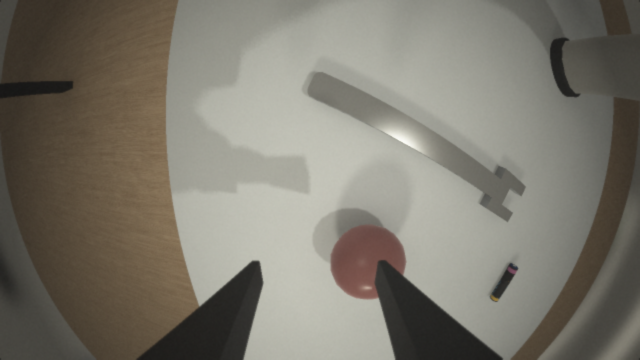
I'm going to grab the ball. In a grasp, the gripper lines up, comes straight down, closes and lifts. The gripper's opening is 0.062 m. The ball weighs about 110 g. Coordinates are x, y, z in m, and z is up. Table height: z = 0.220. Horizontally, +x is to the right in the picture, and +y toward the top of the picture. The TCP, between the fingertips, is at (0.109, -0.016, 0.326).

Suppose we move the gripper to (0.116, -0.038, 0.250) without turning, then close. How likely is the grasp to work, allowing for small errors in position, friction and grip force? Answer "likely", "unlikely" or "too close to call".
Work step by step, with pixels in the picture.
Open fingertips: (292, 237) and (363, 237)
Their height above the table: 0.030 m
Way in: a finger hits the ball at (373, 266).
Answer: unlikely
